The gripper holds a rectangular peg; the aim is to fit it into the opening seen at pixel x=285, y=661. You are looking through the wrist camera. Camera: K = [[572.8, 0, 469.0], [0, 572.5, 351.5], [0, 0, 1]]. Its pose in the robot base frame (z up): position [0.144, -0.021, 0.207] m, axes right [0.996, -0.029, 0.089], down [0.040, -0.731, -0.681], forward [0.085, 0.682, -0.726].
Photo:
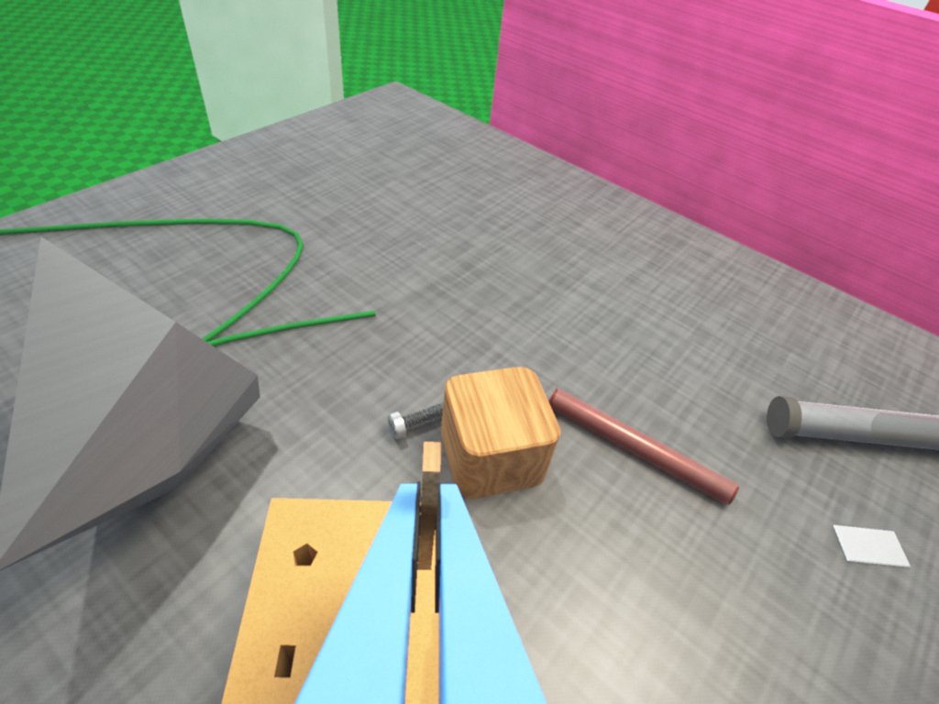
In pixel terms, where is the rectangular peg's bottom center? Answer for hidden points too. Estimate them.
(424, 556)
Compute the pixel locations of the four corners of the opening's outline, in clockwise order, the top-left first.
(280, 645), (296, 645), (290, 677), (273, 677)
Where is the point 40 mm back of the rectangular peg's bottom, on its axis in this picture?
(430, 480)
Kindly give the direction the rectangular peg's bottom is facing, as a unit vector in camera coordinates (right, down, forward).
[-0.09, 0.70, 0.71]
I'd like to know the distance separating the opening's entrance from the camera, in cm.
19.3 cm
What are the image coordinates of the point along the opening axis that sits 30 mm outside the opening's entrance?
(267, 625)
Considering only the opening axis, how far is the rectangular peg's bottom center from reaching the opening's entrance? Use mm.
25.7 mm
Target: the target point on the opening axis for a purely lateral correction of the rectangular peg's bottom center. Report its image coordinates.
(270, 631)
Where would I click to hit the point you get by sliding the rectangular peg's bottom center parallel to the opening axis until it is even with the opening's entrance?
(422, 591)
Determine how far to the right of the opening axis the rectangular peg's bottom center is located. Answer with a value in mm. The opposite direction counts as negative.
42.2
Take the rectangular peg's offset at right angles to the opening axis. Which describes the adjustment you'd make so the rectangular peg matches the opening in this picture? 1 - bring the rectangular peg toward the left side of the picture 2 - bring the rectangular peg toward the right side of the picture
1
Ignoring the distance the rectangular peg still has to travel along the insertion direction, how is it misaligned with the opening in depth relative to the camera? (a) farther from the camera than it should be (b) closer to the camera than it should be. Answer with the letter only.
a
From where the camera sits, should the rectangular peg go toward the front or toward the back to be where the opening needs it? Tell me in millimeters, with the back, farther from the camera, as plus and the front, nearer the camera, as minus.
-9.1 mm
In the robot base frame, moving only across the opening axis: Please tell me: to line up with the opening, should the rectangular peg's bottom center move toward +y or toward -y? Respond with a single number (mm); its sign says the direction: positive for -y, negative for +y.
19.8
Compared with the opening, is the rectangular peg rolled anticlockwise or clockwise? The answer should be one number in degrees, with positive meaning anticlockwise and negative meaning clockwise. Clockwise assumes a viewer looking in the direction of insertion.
0
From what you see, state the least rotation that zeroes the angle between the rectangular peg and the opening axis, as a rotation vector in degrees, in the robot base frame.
[1, 0, 0]
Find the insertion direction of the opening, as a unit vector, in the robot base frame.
[0.00, 0.00, -1.00]
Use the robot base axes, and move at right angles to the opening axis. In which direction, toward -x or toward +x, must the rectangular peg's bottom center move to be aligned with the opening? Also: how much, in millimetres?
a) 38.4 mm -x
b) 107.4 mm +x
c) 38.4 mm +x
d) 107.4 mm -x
a
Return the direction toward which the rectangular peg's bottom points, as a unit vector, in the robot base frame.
[0.00, -0.03, -1.00]
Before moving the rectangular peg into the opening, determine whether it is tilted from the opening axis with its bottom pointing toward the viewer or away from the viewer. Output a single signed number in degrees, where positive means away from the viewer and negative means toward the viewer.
-1
